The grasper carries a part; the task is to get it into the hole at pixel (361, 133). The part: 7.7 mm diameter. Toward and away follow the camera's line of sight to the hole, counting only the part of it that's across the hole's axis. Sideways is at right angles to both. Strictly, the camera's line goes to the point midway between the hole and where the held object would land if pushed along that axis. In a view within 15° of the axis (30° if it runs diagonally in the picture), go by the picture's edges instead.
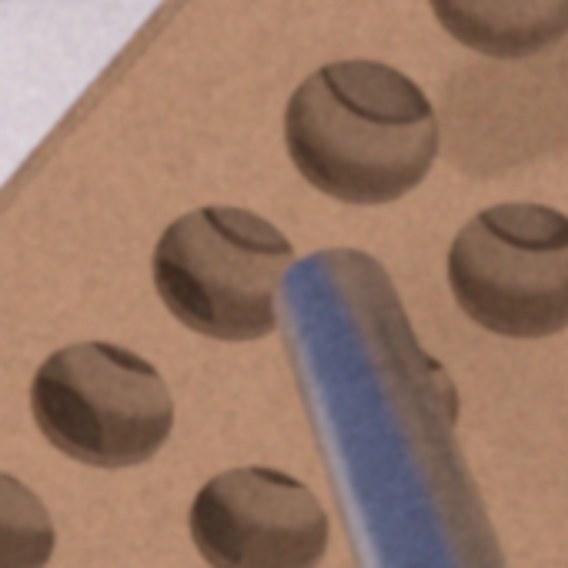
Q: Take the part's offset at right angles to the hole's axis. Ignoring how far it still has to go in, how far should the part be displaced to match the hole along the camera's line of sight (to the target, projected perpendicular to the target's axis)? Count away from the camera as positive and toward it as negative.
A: -5.5 mm
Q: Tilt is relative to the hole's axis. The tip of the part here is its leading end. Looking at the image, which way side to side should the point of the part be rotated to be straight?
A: Right
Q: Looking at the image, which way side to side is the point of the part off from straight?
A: Left
